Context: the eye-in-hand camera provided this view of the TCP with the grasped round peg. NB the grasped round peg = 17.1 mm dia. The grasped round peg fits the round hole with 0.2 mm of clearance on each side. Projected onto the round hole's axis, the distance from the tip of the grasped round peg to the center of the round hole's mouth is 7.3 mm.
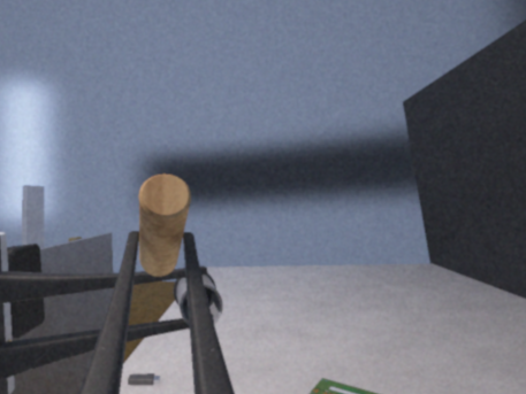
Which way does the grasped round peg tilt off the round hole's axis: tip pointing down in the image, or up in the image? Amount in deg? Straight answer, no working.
31° down
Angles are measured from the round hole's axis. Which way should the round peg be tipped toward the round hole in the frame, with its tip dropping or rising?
rising
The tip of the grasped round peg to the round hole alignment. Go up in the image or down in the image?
down
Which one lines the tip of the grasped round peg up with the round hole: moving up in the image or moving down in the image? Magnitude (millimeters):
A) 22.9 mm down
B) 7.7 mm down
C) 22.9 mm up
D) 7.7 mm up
A
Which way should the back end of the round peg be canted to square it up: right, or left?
It should be canted left.
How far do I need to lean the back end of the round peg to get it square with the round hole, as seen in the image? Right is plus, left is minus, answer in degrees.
-2°
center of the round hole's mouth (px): [201, 306]
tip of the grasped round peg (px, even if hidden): [158, 257]
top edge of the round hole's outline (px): [201, 286]
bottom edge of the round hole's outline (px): [201, 326]
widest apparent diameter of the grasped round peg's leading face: 34 px
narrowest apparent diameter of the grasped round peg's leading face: 33 px
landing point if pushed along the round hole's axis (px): [158, 255]
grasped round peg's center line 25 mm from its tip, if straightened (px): [159, 269]
